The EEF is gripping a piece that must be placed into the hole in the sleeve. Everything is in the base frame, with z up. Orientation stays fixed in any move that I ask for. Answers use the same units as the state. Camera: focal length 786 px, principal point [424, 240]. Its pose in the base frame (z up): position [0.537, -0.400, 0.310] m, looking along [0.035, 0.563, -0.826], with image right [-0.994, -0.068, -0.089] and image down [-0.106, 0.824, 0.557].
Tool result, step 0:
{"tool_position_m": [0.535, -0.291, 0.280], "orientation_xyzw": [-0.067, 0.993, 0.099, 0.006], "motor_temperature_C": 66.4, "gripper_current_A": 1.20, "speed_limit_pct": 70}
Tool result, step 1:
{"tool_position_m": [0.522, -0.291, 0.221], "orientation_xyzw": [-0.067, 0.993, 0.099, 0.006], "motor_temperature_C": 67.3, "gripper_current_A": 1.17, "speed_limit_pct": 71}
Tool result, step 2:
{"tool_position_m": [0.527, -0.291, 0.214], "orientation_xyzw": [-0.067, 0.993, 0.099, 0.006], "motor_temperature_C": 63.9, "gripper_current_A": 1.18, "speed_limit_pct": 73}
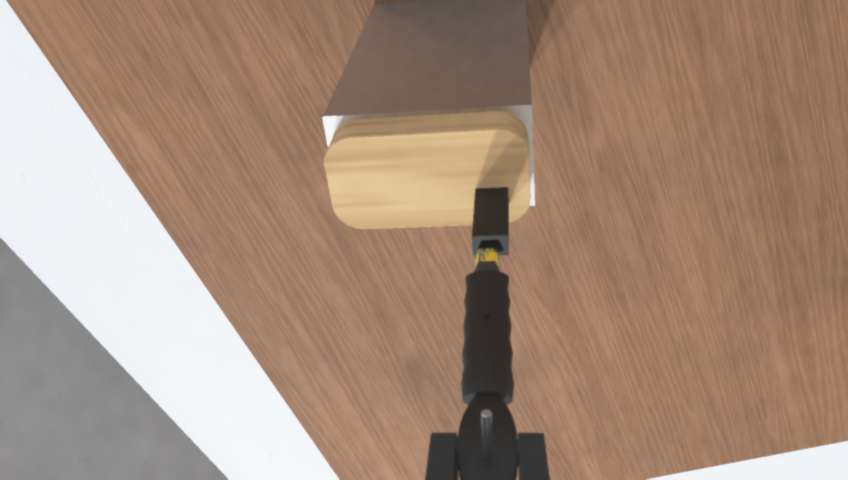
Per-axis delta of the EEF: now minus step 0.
[-0.008, 0.000, -0.066]
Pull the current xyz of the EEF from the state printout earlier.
[0.527, -0.291, 0.214]
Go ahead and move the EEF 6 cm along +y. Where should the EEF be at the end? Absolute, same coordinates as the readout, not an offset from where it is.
[0.527, -0.231, 0.214]
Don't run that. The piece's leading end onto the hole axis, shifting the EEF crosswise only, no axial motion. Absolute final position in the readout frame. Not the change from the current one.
[0.526, -0.286, 0.214]
